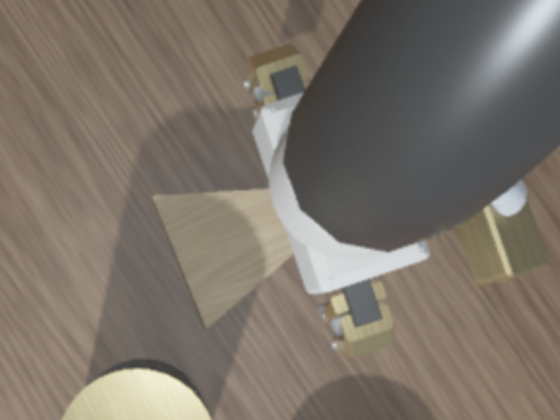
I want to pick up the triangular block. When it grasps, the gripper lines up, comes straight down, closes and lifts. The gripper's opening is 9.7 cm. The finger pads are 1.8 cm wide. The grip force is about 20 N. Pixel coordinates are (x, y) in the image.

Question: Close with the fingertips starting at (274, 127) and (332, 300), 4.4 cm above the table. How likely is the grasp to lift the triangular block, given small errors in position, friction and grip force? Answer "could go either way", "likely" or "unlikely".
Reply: unlikely
